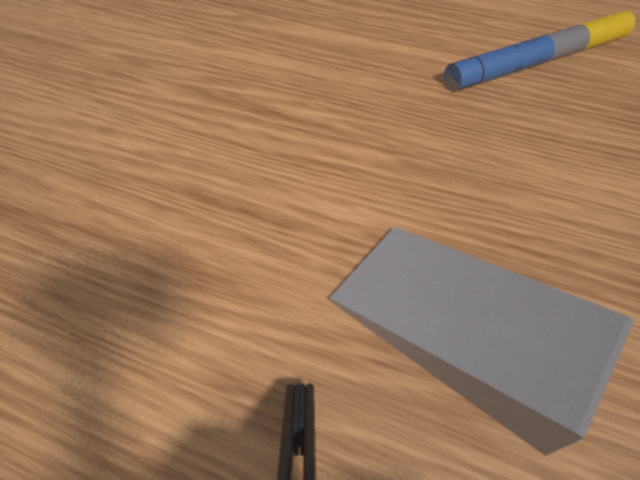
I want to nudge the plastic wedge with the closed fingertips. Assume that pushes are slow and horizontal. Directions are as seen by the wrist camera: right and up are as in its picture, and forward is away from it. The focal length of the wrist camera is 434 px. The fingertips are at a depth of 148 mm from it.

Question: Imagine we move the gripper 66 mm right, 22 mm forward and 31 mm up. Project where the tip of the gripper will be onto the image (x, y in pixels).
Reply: [470, 298]

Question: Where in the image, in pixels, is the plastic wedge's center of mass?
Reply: [492, 333]

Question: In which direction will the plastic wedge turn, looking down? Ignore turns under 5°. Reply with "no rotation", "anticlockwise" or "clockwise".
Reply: clockwise

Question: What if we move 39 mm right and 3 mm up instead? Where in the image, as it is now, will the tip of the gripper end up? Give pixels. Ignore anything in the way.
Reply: [413, 387]

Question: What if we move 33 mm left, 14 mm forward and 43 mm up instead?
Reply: [213, 269]

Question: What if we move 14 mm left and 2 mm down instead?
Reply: [259, 402]
